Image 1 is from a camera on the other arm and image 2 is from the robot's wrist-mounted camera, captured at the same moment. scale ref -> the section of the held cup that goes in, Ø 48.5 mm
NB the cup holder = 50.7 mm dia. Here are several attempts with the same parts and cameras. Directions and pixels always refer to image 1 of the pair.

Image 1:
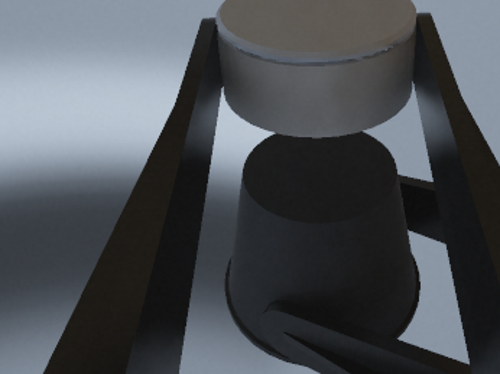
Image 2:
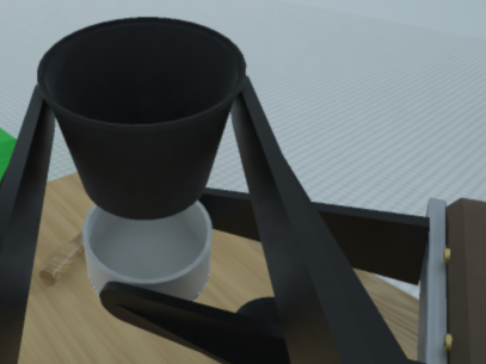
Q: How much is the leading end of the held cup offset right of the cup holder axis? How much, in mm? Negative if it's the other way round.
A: 0.0
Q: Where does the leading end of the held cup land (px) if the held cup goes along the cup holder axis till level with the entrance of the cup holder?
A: [317, 81]
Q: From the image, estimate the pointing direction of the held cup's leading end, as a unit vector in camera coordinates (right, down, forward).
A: [-0.03, -0.88, -0.47]

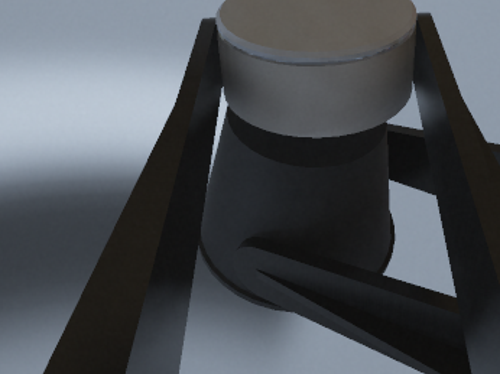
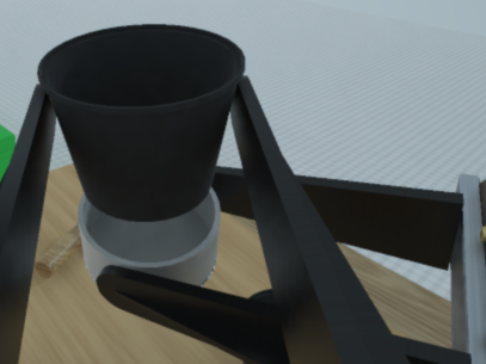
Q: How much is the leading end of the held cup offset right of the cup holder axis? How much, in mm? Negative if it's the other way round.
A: -3.3
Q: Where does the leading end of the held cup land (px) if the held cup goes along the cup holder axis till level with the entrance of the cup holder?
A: [306, 78]
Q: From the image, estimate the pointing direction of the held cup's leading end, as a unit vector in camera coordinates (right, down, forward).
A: [0.08, -0.85, -0.53]

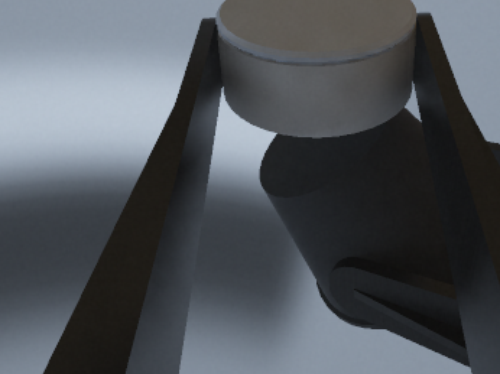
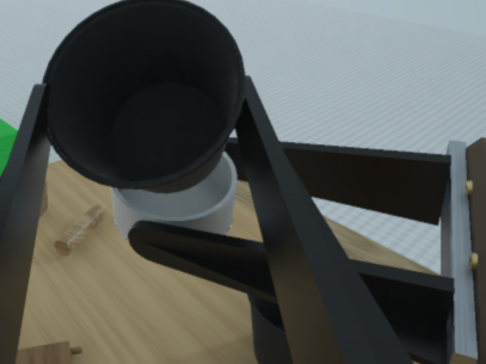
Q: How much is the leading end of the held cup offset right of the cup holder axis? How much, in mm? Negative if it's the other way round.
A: +1.2
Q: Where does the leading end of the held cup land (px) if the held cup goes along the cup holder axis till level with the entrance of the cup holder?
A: [321, 77]
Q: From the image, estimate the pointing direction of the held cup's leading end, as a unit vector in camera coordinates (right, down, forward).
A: [-0.56, -0.74, -0.37]

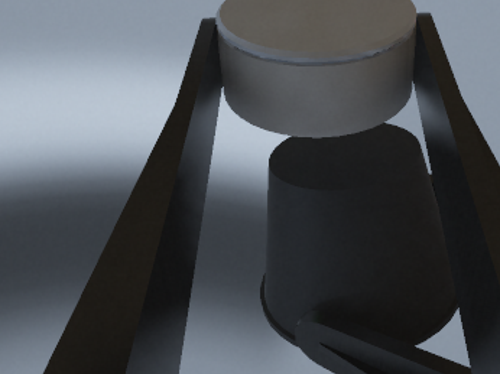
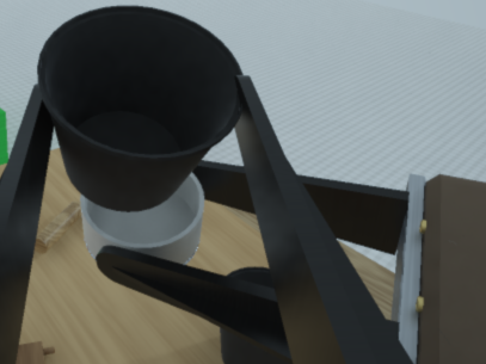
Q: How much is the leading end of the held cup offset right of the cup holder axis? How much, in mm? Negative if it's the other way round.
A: +7.8
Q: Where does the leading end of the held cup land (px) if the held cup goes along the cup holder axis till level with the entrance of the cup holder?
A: [343, 73]
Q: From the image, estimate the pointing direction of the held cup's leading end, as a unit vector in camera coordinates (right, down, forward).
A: [-0.13, -0.95, -0.27]

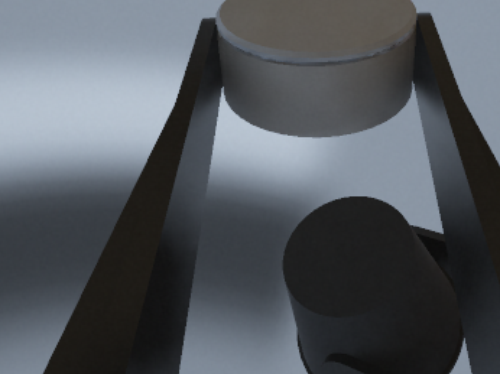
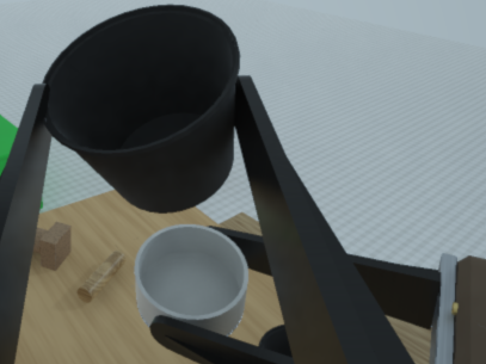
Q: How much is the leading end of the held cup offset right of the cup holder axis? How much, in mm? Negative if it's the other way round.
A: +8.9
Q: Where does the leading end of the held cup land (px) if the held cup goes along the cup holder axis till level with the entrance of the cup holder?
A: [347, 70]
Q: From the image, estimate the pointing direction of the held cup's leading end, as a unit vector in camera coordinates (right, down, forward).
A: [-0.30, -0.76, -0.57]

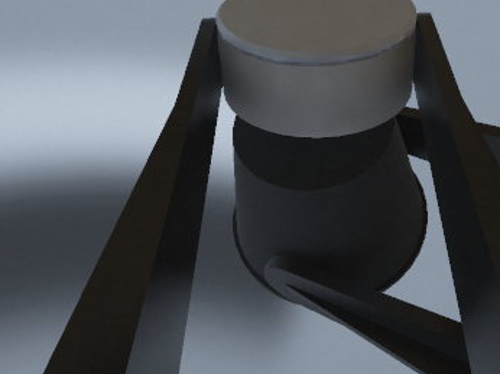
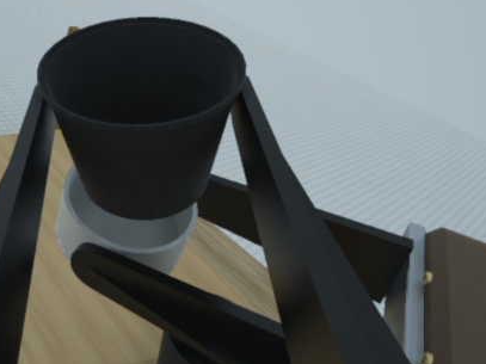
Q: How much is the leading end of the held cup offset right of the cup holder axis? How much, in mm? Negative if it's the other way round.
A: -1.8
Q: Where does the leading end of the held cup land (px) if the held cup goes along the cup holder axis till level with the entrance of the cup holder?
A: [311, 84]
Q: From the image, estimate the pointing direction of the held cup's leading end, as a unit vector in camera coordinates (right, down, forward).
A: [-0.13, -0.73, -0.67]
